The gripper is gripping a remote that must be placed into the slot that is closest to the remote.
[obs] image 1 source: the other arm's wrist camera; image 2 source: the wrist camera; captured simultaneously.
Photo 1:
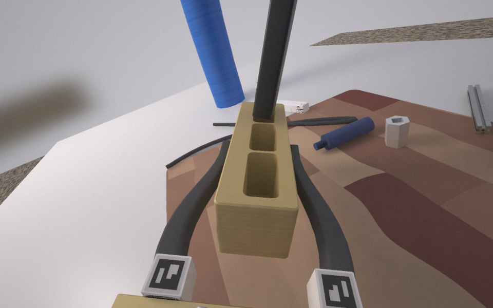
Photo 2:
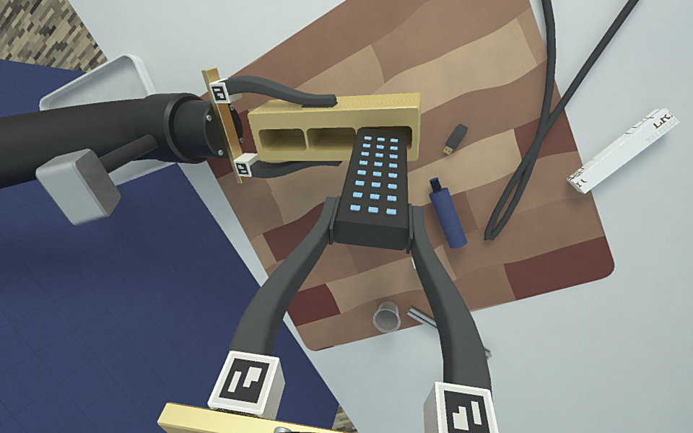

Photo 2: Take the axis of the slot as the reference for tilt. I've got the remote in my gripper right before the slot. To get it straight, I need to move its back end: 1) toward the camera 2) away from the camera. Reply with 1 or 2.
1

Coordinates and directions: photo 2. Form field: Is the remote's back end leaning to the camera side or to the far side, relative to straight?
The back end leans 4° to the far side.

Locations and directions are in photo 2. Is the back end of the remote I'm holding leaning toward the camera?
No.

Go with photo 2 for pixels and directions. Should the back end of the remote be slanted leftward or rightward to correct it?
It should be slanted leftward.

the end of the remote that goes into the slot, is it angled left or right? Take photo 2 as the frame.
left

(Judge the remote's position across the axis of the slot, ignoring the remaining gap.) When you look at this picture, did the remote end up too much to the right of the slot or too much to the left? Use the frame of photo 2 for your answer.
left

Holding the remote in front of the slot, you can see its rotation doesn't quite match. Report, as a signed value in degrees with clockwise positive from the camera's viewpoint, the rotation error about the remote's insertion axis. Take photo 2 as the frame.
+8 degrees

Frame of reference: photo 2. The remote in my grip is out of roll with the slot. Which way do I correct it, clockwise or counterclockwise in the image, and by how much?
Counterclockwise, by 8°.

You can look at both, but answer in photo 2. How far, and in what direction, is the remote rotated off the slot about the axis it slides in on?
8 degrees clockwise
